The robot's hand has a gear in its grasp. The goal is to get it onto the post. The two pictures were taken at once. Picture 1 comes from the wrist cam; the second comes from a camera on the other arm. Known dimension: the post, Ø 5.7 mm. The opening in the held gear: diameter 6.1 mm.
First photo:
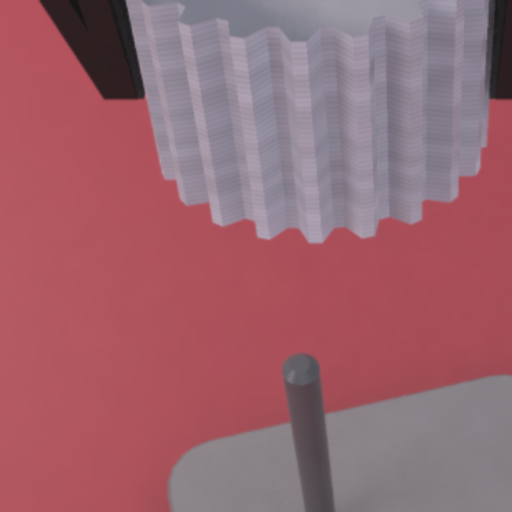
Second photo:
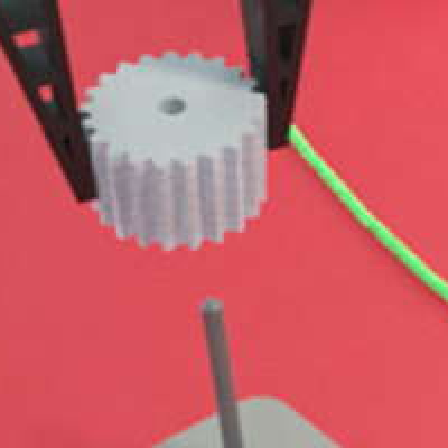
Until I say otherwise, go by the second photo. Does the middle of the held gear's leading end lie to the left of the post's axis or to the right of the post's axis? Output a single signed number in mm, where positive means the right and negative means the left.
-3.3

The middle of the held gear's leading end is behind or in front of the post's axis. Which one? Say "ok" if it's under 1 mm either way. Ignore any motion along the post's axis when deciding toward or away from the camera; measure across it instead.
In front

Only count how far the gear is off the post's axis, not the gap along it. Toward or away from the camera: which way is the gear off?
Toward the camera

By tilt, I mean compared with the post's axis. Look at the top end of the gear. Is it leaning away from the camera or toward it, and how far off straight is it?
Toward the camera, 12 degrees

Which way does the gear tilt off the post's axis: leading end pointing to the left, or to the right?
Left

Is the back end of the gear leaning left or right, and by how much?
Right, 4°
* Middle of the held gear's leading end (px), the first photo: (322, 137)
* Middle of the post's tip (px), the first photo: (300, 364)
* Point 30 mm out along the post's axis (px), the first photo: (282, 230)
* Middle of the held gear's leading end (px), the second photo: (179, 190)
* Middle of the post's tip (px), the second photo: (210, 301)
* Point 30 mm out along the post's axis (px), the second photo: (194, 196)
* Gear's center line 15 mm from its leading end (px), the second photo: (174, 137)
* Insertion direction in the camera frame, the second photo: [0.12, 0.77, 0.62]
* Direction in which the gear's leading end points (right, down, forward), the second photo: [0.03, 0.64, 0.77]
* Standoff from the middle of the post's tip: 37.2 mm
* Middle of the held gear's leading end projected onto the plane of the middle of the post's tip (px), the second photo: (201, 323)
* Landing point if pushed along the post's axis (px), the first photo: (336, 318)
